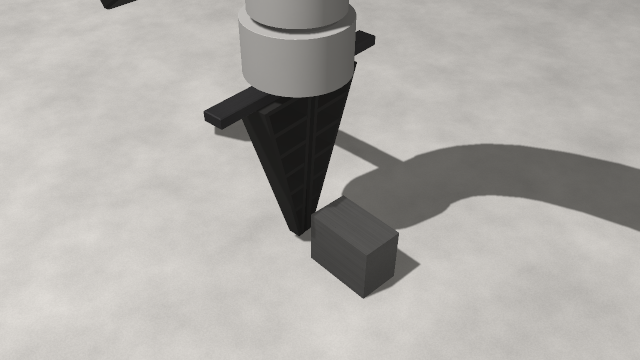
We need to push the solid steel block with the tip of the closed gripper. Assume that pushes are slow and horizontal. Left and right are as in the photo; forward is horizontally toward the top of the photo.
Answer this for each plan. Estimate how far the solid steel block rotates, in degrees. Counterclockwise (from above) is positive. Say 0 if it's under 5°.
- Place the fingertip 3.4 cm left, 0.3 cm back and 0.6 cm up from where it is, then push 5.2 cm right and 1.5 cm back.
0
